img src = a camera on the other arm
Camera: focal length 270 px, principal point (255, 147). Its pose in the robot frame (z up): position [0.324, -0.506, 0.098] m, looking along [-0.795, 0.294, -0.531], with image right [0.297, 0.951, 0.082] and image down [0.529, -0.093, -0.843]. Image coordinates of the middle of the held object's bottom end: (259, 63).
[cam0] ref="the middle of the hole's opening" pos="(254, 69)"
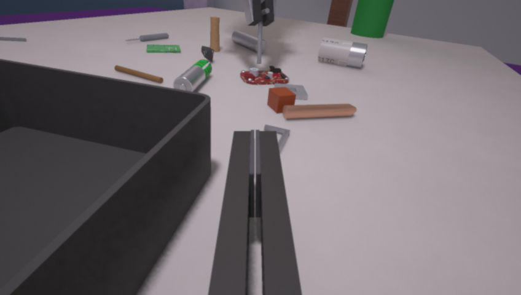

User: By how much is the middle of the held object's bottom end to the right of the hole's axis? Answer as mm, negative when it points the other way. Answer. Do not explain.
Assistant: 4.6

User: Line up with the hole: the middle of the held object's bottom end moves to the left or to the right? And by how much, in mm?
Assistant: 4.6 mm left

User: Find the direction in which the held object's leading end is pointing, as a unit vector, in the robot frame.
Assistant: [0.27, -0.04, -0.96]

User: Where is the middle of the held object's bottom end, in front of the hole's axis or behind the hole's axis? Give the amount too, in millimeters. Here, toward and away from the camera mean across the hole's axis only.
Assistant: Can't tell exactly from this view: probably between 24.0 mm in front and 7.0 mm in front. I'd look again from closer, or from another side.

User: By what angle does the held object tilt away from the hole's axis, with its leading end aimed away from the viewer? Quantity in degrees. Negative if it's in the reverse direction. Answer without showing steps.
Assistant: -16

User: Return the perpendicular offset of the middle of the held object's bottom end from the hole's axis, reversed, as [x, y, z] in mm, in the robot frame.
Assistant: [-12.4, -0.6, 0.0]
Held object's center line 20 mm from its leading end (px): (259, 44)
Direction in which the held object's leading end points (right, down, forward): [-0.03, 0.96, 0.28]
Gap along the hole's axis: 9.4 mm
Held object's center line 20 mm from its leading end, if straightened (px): (260, 44)
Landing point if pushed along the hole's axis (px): (258, 72)
